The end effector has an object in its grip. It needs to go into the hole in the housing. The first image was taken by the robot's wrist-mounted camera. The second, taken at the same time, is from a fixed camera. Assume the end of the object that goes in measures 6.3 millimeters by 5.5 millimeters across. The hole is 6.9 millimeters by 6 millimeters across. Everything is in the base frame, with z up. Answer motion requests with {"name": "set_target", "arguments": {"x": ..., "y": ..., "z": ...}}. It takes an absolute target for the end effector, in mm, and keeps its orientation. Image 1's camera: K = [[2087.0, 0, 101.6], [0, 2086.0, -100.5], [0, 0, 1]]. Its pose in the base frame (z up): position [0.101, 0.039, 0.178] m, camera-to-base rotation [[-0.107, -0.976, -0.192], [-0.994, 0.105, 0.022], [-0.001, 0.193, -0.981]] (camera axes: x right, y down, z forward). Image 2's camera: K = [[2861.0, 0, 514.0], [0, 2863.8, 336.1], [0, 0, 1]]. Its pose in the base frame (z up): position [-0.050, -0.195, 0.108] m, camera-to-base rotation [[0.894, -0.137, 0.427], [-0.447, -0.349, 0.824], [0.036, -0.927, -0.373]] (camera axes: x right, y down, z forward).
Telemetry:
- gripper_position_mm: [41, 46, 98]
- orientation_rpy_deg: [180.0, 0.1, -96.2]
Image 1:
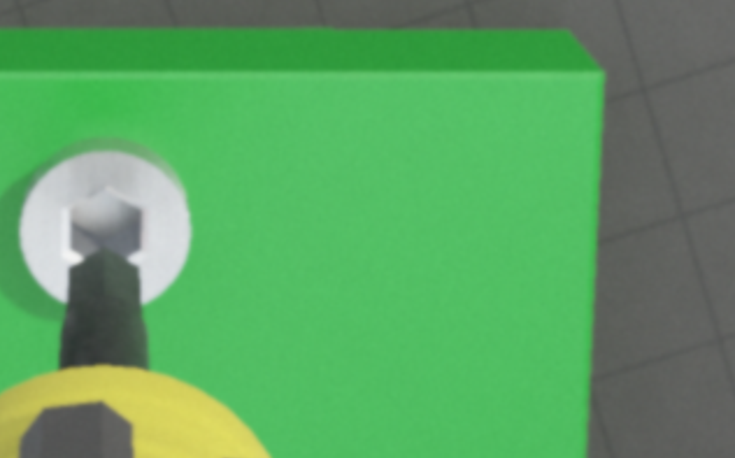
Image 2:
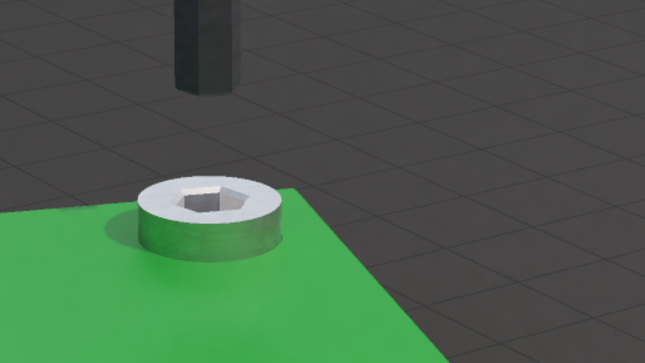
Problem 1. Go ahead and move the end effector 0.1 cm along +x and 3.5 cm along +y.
{"name": "set_target", "arguments": {"x": 42, "y": 81, "z": 98}}
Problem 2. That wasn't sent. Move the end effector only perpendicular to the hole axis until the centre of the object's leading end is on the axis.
{"name": "set_target", "arguments": {"x": 41, "y": 46, "z": 98}}
